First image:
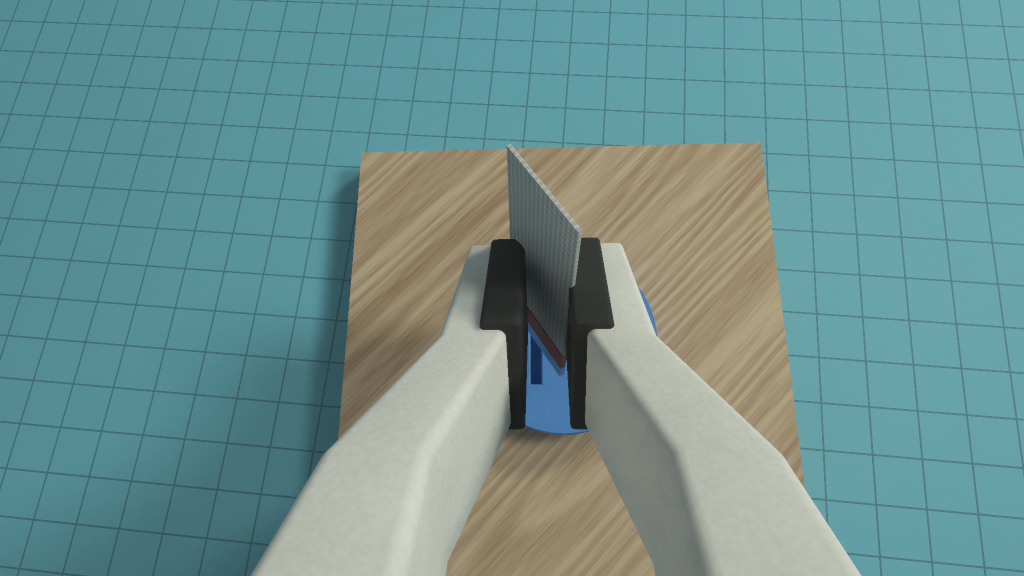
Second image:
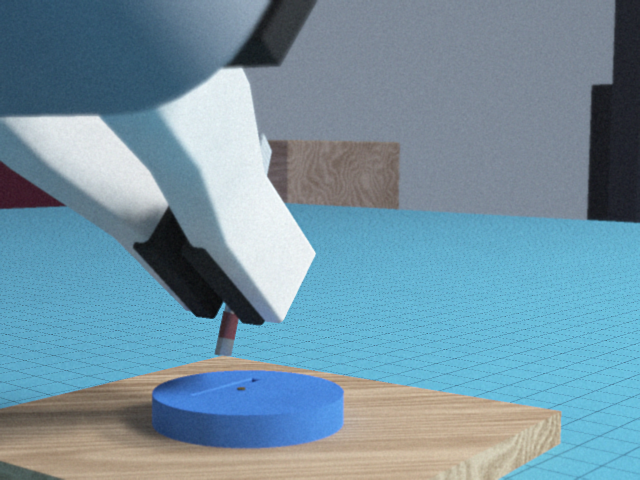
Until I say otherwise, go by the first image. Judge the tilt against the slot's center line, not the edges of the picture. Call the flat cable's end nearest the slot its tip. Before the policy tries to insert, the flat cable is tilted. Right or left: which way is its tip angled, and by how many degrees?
Left, 2 degrees

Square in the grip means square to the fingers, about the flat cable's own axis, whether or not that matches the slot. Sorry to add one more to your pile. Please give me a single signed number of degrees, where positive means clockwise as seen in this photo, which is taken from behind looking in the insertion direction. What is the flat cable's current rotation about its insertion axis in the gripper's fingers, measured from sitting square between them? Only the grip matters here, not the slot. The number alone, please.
-32

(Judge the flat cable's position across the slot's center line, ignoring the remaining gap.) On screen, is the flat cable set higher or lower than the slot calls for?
lower

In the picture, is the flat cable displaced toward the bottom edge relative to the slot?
Yes

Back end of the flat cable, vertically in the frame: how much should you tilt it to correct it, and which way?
15°, down

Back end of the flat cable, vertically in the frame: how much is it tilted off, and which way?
15°, up

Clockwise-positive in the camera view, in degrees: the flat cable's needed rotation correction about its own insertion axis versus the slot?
32°

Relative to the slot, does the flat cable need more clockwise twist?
Yes.

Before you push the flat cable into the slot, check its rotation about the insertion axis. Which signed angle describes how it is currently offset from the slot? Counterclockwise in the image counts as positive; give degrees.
+32°
